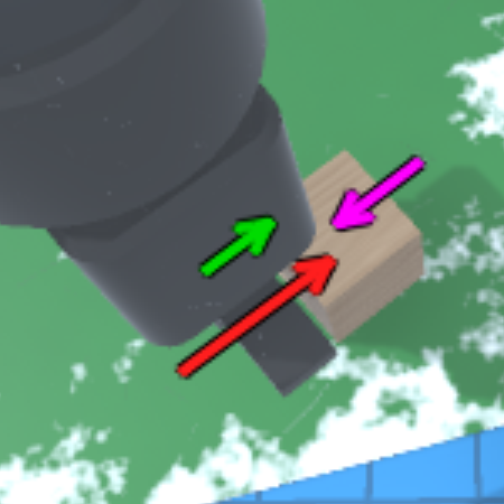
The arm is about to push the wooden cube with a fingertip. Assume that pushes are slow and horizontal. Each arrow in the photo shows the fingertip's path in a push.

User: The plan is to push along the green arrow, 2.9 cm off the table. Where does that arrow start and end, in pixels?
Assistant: From (206, 269) to (269, 223)

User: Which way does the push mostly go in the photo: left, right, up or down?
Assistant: right

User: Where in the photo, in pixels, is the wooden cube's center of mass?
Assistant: (341, 248)

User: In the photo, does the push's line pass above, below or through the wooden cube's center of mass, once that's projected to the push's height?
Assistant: Above it

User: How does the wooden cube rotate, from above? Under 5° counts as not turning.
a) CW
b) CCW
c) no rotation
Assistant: a
